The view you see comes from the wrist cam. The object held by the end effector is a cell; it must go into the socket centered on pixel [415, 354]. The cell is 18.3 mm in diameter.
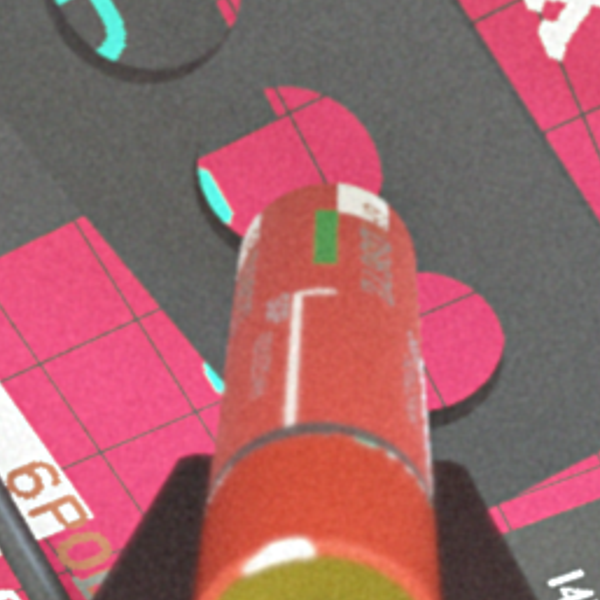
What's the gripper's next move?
Tilt the cell's back end 3° left, pivoting on its tip. Shift the cell 10.3 mm right and 10.9 mm to the far side. Then push it straight in.
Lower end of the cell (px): [327, 265]
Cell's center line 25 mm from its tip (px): [323, 381]
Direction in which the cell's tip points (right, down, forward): [0.04, -0.60, 0.80]
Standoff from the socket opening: 2.7 mm
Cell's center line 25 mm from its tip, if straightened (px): [308, 386]
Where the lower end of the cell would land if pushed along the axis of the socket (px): [329, 254]
